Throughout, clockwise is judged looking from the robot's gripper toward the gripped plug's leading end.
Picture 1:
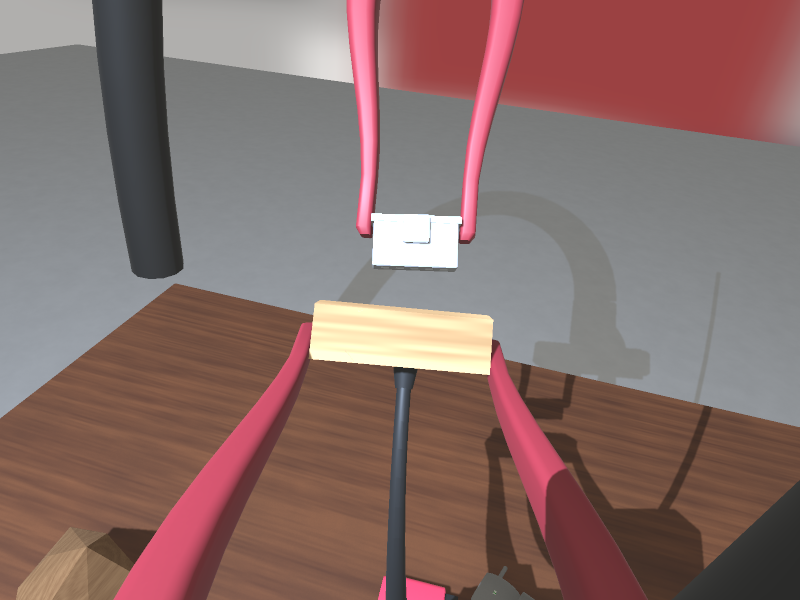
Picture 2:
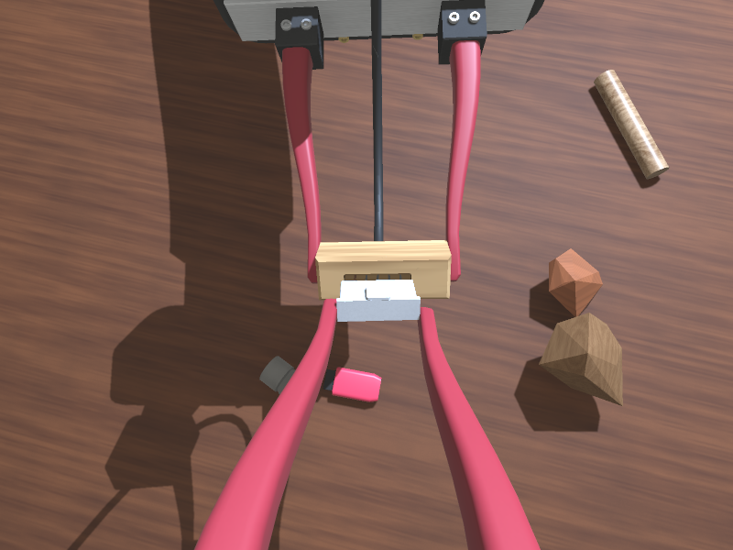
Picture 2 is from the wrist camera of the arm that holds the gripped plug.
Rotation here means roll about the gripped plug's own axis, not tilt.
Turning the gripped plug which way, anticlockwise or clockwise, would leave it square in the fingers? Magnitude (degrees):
clockwise, 6 deg

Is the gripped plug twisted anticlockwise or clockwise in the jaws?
anticlockwise
